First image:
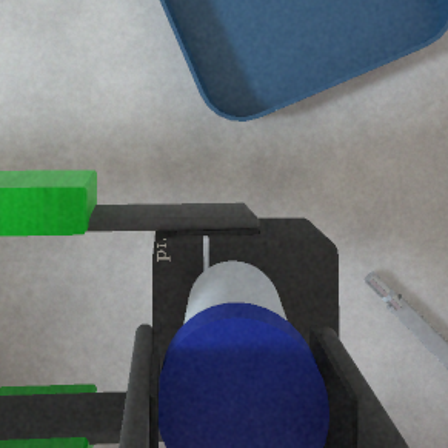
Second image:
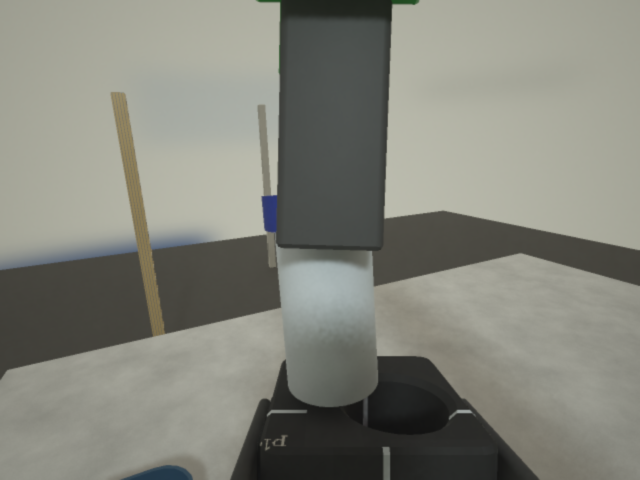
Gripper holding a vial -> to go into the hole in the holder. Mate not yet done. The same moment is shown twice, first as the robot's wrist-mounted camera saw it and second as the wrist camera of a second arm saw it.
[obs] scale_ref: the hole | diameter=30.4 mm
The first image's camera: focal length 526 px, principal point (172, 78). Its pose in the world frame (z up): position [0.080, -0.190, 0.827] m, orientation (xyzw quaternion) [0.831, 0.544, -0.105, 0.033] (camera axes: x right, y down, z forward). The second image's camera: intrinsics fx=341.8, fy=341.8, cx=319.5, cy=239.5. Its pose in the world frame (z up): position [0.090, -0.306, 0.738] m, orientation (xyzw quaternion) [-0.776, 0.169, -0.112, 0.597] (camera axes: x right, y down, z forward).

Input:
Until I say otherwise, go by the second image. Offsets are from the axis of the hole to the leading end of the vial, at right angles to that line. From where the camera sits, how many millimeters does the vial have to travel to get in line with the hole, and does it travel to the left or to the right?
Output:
18.1 mm, to the right
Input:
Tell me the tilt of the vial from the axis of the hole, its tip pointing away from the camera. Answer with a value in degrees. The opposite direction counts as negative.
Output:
5.8
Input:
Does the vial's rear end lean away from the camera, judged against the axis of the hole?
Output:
no
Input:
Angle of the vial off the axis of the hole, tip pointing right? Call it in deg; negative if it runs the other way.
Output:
3.2
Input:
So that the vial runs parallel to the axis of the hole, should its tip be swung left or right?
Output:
left
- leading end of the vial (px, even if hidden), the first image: (233, 307)
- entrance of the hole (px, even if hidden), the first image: (229, 362)
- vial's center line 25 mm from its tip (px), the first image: (236, 341)
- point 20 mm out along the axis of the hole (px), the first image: (237, 402)
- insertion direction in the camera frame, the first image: [0.00, 0.03, 1.00]
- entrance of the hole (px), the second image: (394, 398)
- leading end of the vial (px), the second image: (333, 381)
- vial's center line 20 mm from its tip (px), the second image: (328, 317)
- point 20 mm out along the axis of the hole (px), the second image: (395, 331)
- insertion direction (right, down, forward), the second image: [0.00, 1.00, 0.05]
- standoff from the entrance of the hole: 4.7 mm
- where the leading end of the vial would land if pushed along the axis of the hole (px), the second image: (333, 397)
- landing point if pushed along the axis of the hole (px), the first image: (232, 301)
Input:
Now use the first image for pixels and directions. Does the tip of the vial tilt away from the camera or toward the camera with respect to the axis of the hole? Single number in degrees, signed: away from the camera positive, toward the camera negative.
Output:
5.1
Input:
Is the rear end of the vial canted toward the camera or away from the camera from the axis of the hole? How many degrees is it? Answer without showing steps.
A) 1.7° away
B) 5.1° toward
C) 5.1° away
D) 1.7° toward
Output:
B
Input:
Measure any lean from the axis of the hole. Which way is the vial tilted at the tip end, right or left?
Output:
Right
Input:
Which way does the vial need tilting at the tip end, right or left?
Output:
Left
